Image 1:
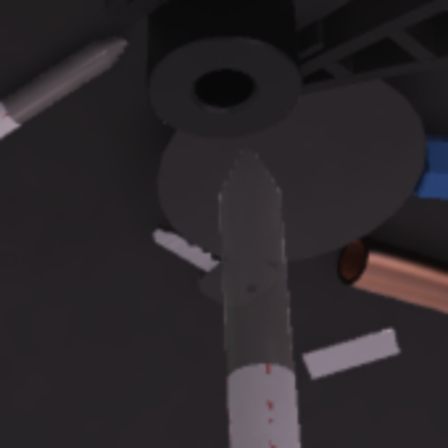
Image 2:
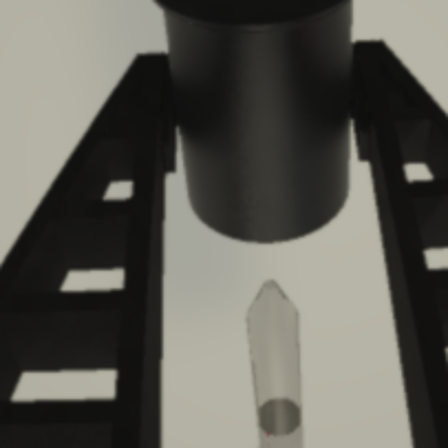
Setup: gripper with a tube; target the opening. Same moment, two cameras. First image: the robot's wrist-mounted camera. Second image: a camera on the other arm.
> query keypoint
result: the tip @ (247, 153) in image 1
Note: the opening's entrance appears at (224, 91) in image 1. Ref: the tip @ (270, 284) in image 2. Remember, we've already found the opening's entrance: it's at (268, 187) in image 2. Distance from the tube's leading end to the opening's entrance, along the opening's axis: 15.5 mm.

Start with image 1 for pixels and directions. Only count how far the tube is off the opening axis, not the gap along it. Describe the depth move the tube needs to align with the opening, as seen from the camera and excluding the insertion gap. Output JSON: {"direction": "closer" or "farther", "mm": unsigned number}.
{"direction": "farther", "mm": 4}
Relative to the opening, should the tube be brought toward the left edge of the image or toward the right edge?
It should be brought toward the left edge.
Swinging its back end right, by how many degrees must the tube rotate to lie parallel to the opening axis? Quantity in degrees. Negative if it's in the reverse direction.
0.0
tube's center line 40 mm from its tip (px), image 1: (262, 410)
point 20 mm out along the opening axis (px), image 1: (229, 195)
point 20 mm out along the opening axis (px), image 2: (274, 281)
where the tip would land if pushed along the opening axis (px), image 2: (265, 209)
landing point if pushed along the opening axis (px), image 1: (243, 74)
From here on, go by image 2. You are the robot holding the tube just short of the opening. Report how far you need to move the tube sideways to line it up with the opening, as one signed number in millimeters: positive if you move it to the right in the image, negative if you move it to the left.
+1 mm
